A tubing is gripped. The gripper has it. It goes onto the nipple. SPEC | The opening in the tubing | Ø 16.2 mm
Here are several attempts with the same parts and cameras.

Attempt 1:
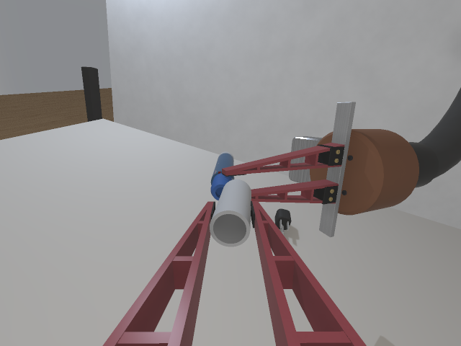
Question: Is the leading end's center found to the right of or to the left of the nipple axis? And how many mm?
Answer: 10.9 mm right

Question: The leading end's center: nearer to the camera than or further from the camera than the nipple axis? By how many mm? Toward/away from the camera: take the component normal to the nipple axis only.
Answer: 0.9 mm nearer

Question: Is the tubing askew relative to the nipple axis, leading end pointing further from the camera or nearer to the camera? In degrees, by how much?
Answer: 2° nearer

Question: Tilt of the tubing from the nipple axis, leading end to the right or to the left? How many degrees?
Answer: 5° right
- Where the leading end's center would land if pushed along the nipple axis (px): (236, 192)
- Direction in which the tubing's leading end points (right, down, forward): [0.10, -0.28, 0.95]

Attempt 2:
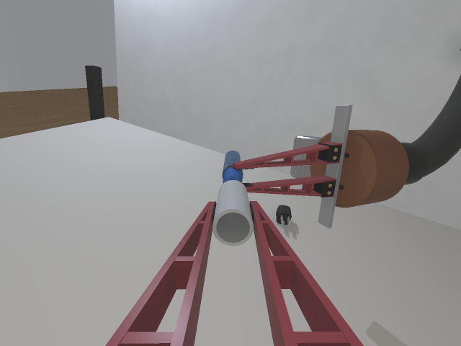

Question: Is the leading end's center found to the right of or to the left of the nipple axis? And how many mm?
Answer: 0.0 mm

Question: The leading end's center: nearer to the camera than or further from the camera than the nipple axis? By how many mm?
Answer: 0.0 mm

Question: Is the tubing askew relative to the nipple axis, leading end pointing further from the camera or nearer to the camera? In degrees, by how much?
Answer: 0°

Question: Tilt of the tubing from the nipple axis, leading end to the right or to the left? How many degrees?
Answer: 0°
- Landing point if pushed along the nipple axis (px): (232, 183)
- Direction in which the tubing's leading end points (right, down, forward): [0.00, -0.26, 0.97]

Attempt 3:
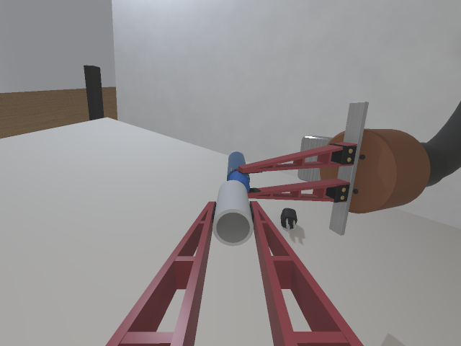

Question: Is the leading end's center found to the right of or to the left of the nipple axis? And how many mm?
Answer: 4.6 mm left

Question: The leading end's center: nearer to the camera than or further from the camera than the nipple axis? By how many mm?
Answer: 1.2 mm further

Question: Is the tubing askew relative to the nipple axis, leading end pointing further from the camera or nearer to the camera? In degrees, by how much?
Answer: 0°

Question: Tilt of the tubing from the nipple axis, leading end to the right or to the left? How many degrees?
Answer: 0°
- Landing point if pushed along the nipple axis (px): (232, 191)
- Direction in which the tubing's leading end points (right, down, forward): [0.00, -0.26, 0.97]

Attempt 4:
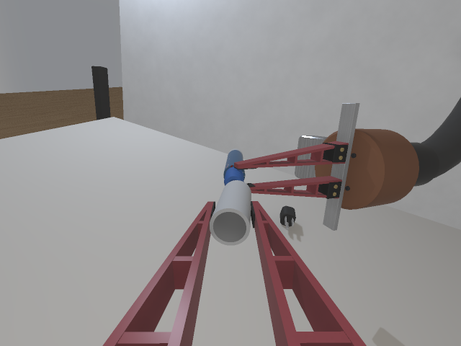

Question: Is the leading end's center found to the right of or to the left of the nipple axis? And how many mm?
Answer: 2.5 mm right

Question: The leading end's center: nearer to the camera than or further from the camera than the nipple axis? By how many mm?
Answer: 1.7 mm further

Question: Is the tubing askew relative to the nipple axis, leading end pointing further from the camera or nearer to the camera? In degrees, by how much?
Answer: 0°

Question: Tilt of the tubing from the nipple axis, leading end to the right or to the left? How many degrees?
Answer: 4° right
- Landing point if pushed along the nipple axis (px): (237, 186)
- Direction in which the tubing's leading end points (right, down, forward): [0.10, -0.25, 0.96]
